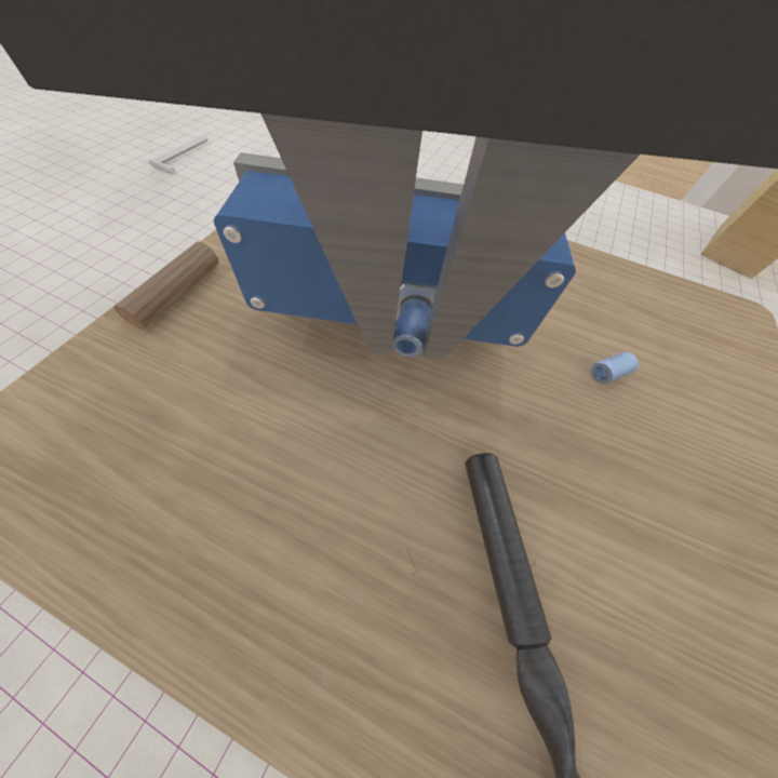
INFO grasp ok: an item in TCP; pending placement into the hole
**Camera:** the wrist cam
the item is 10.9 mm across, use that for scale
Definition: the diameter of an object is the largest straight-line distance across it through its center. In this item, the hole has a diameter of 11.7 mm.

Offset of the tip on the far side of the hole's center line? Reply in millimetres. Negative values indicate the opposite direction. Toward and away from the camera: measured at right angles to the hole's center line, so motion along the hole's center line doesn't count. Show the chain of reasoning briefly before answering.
Tip at (415, 311), hole at (416, 308)
Gap along the axis ≈ 1.6 mm
Pushed straight in, it lands at (416, 307)
Its miss has a component of 0.1 px toward the camera
Scale that way ≈ 2.04 px/mm
Offset = 0.1 / 2.04 = 0.0 mm
Answer: 0.0
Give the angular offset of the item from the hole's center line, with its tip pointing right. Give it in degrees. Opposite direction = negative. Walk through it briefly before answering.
Tip at (415, 311)
10 mm back along its center line: (410, 331)
If it were straight, that would be at (413, 332)
The difference has a component of 3.4 px left
At about 2.92 px/mm, that's 3.4 / 2.92 = 1.2 mm
Its tail end leans asin(1.2 / 10) = 7° that way, so its tip points right
Answer: 7
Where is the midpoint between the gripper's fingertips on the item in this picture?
(406, 350)
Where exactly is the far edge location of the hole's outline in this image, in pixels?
(415, 319)
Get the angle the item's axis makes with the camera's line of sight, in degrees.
44°
